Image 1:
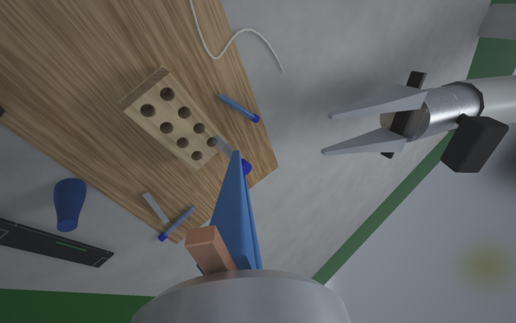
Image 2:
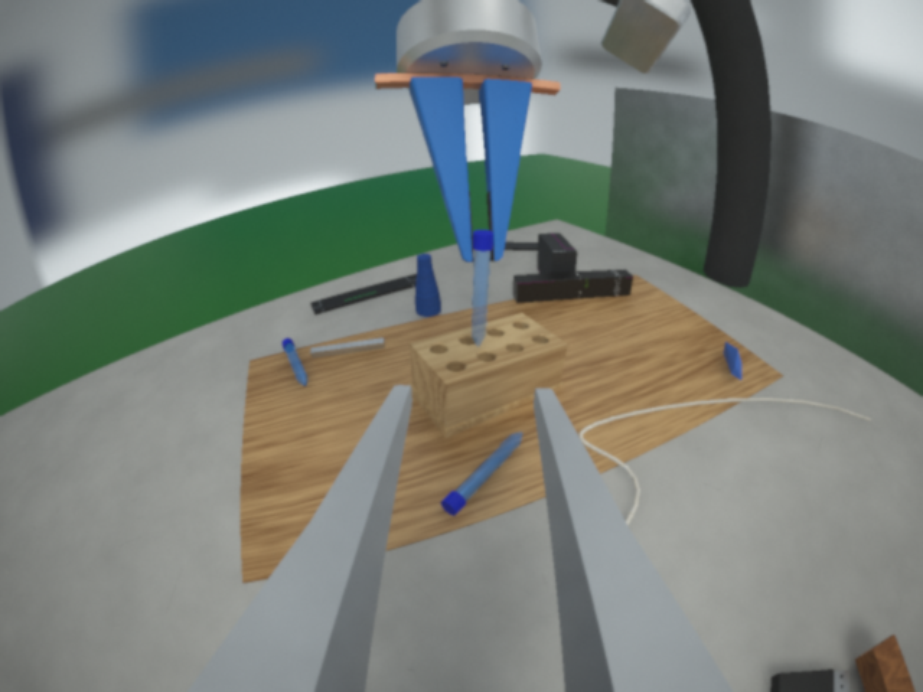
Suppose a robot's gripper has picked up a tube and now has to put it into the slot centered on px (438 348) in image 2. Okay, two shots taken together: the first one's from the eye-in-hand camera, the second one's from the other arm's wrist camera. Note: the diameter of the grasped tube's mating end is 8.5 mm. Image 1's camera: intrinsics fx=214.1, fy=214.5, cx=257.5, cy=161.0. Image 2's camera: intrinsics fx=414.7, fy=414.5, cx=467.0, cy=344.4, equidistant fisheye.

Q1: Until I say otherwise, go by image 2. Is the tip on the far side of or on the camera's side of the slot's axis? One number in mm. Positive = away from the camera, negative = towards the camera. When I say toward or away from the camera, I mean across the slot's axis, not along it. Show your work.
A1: Image 2: tip at [477, 345], slot at [438, 348]
Image 1: tip at [214, 136], slot at [196, 156]
Let g be the gap along the axis, d the offset away from image 2's camera, and s the offset to the right in image 2
s ≈ 24.0 mm
In image 2 it looks 1.2 mm out along the axis: 0.84 g + 0.54 d - 0.03 s = 1.2
In image 1 it looks 25.0 mm across the axis (right is positive): -0.94 d + 0.33 s = 25.0
Solving: g = 14.0 mm, d = -18.2 mm
Answer: -18.2
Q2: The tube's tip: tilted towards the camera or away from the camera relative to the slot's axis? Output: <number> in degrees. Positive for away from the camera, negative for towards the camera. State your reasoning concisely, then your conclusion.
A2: If it were straight, the tube would be seen about 58° from end-on
It's seen about 58° from end-on
Its back end leans 58 - 58 = 0°
Answer: 0
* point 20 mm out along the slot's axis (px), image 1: [202, 164]
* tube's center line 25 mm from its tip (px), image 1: [223, 146]
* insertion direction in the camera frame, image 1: [-0.51, -0.45, 0.73]
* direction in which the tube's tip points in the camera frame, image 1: [-0.51, -0.45, 0.73]
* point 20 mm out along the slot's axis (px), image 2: [438, 320]
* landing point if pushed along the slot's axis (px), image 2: [477, 364]
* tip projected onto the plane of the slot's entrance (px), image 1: [209, 132]
